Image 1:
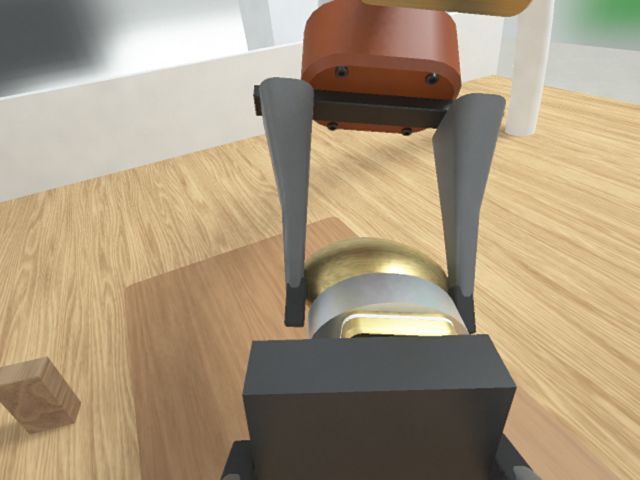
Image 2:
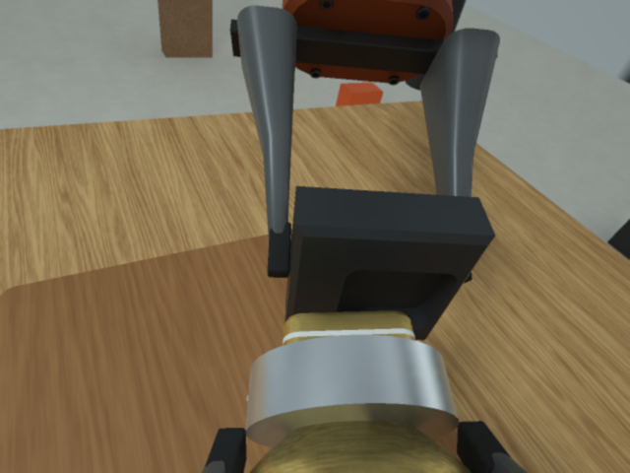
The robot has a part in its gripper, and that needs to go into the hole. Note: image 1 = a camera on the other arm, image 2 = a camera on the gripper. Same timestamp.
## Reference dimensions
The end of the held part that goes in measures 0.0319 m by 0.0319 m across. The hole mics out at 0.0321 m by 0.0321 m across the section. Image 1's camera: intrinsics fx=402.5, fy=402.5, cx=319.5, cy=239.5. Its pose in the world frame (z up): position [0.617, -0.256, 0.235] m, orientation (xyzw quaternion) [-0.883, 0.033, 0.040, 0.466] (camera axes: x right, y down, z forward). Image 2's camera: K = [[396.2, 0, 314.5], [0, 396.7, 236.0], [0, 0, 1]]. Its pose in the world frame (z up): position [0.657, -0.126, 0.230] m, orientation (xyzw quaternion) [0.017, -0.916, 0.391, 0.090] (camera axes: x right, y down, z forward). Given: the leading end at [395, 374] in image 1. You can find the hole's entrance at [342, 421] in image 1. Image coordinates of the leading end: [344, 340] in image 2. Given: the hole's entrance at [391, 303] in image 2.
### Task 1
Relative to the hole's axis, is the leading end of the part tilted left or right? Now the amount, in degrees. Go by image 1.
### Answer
1 degree right
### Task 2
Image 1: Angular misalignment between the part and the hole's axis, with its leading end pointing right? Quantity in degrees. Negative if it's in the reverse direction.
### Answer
1
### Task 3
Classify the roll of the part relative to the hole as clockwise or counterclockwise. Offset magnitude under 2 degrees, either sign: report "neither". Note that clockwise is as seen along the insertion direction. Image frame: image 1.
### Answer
Counterclockwise
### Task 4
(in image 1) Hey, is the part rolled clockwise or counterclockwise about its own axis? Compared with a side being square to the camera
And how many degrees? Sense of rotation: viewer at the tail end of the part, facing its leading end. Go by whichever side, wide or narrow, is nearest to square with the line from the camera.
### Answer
19 degrees counterclockwise
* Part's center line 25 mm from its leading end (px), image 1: [381, 316]
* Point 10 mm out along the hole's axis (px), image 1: [340, 389]
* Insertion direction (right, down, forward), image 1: [0.01, 0.49, -0.87]
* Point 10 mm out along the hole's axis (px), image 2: [396, 333]
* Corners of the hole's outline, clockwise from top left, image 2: [348, 269], [462, 274], [425, 330], [331, 327]
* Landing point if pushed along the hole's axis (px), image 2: [340, 298]
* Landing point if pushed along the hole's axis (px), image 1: [404, 416]
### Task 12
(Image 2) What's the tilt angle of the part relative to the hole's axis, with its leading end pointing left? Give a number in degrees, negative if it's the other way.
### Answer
1
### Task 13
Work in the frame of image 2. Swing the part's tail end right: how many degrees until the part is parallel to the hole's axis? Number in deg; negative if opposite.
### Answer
-1
